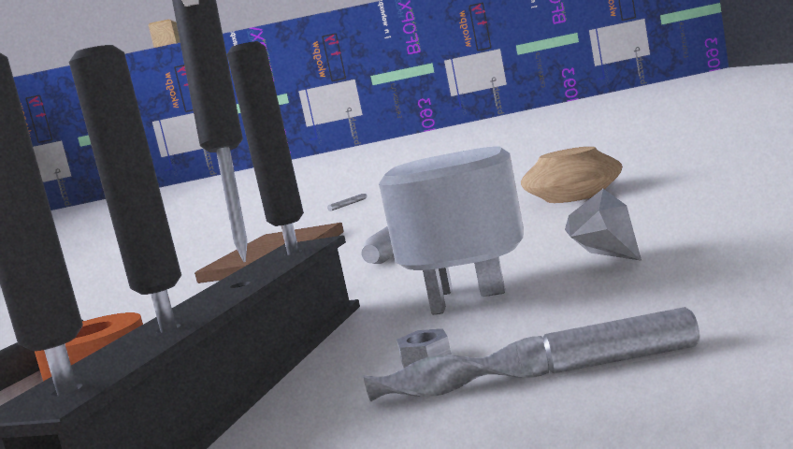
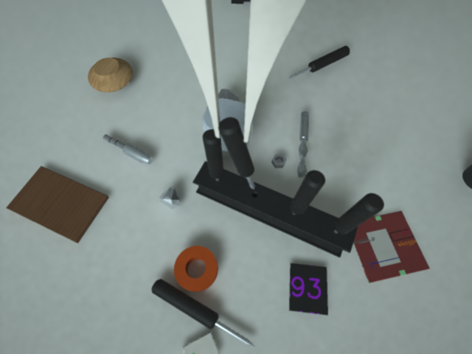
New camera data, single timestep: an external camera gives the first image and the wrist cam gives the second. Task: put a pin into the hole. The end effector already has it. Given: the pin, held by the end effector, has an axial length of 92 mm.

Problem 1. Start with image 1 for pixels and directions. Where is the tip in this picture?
[244, 262]
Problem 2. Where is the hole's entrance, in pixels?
[240, 284]
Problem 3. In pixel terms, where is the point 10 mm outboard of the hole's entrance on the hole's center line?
[231, 251]
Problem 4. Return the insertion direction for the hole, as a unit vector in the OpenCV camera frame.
[0.20, 0.97, 0.16]
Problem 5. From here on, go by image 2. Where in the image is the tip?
[253, 189]
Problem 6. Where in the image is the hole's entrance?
[254, 194]
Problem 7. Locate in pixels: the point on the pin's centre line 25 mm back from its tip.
[248, 176]
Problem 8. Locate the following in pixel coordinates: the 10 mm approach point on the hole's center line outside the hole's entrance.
[255, 190]
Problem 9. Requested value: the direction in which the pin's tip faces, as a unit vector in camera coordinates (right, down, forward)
[0.22, 0.44, 0.87]
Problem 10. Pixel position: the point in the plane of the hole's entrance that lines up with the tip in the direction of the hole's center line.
[253, 191]
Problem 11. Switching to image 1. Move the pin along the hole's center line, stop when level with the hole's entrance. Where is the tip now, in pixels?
[249, 281]
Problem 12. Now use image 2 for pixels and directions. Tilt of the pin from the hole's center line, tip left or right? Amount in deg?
13° right
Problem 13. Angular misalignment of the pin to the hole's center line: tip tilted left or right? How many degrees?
13° right
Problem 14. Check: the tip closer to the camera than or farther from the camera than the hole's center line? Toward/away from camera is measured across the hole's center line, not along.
Farther
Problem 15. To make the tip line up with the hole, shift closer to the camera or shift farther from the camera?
Closer
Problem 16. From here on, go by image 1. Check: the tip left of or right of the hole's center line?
Right
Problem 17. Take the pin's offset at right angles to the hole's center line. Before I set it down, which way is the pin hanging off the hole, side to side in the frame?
Right
